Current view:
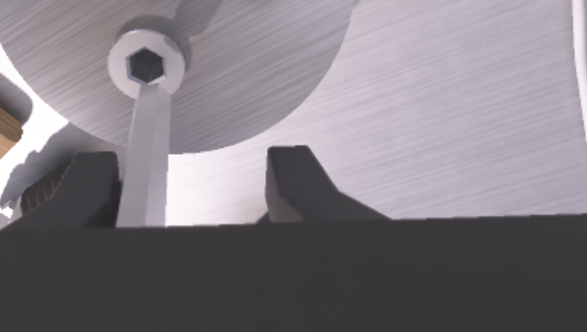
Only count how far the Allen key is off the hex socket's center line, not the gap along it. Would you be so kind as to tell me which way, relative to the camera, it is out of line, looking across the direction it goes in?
Away from the camera
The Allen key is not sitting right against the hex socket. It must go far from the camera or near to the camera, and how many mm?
Near to the camera, by 3 mm.
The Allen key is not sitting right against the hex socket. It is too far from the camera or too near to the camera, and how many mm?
Too far from the camera, by 3 mm.
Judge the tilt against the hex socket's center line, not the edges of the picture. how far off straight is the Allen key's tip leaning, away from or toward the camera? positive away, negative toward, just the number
+9°
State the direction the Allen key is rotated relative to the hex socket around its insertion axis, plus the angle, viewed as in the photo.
clockwise, 21°
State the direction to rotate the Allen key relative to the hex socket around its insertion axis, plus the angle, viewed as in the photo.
counterclockwise, 21°
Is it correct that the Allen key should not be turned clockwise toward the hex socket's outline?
Yes
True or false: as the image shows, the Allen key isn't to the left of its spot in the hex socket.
True
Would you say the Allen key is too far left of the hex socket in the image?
No
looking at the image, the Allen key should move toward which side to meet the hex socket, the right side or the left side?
the left side
